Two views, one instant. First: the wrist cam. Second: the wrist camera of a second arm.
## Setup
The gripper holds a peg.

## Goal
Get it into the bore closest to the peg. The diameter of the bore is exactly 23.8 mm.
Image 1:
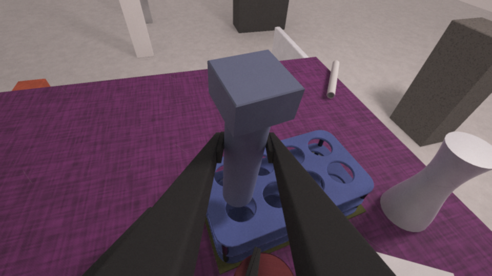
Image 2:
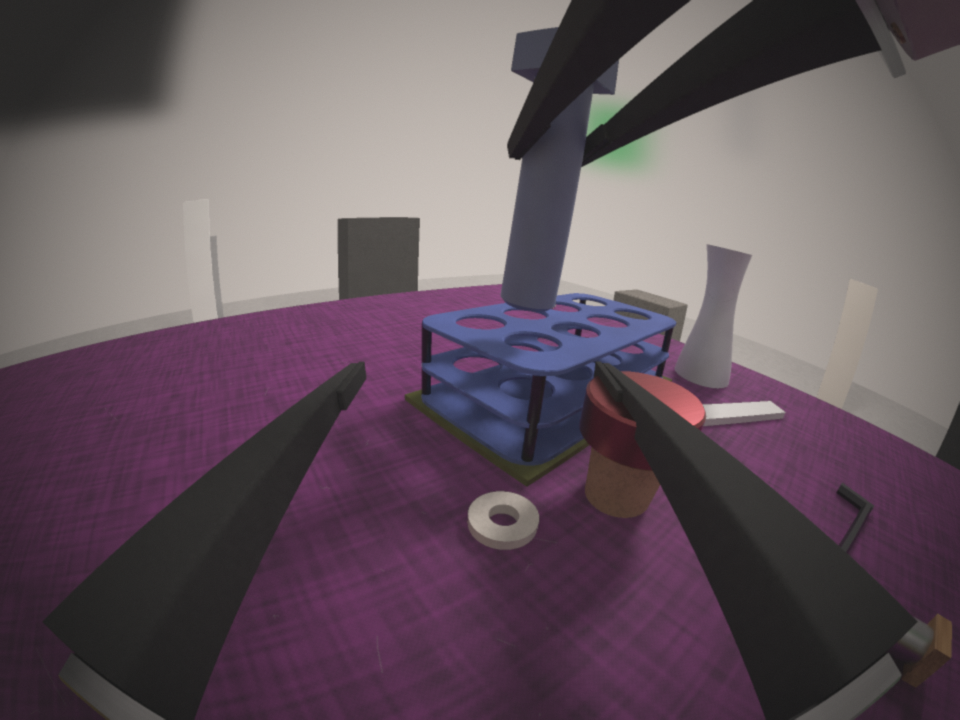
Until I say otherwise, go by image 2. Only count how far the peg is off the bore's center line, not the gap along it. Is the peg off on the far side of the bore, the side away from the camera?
Yes

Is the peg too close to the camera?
No.

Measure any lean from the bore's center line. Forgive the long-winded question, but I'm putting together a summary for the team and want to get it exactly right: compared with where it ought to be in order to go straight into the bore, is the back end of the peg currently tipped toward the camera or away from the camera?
Toward

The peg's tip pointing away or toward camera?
away
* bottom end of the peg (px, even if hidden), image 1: (237, 193)
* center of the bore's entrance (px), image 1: (240, 206)
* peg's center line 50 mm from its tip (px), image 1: (242, 157)
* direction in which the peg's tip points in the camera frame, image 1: [-0.08, 0.64, 0.76]
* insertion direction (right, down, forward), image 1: [-0.04, 0.70, 0.71]
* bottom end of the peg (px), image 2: (526, 304)
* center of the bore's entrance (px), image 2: (532, 340)
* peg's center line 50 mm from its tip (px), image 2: (548, 182)
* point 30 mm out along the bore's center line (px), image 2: (540, 269)
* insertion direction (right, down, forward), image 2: [-0.06, 0.92, 0.38]
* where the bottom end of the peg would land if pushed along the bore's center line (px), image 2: (523, 338)
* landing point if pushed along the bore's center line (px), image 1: (237, 203)

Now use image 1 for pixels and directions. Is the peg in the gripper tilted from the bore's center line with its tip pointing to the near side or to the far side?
far side

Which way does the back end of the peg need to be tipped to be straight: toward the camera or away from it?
The back end needs to be tipped away from the camera.
